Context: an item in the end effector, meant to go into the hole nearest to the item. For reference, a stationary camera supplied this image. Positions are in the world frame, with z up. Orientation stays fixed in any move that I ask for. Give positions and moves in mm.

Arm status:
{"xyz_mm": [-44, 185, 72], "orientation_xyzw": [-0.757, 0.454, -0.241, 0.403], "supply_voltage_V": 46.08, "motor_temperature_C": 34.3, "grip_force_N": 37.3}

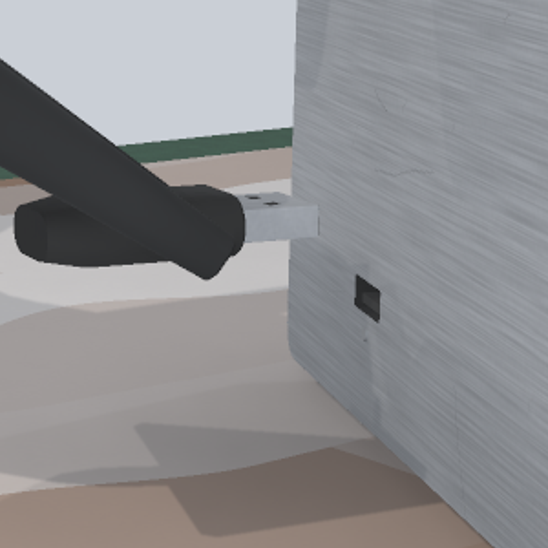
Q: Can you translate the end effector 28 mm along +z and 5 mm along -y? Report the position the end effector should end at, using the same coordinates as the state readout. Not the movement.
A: [-44, 180, 100]
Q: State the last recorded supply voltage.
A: 46.08 V
